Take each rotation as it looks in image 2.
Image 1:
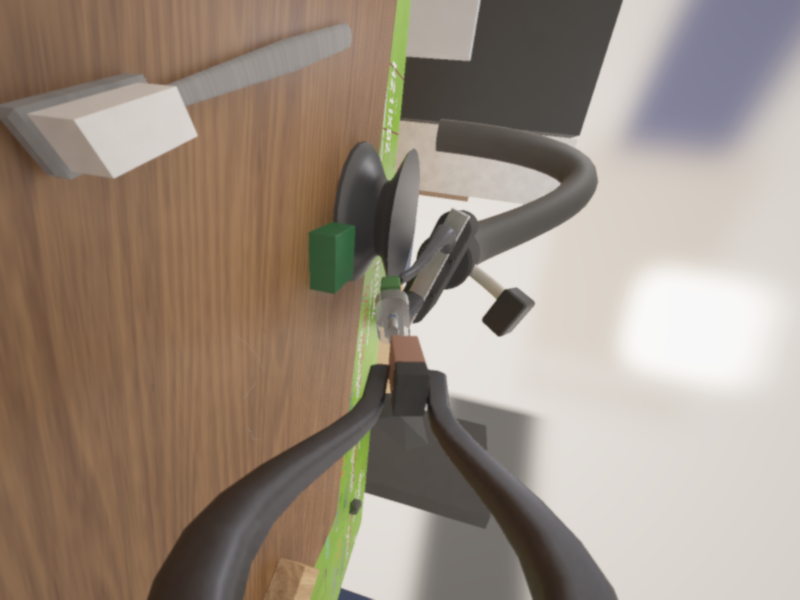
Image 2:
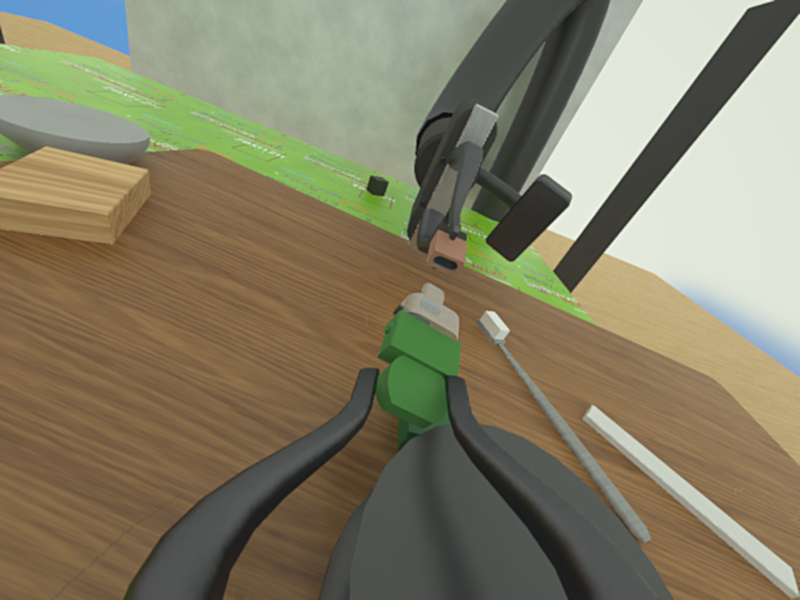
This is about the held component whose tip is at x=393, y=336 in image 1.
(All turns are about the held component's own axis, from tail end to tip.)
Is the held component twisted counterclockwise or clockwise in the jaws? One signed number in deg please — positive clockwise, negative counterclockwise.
28
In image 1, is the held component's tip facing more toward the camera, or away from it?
Toward
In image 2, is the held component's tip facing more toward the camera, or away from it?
Away
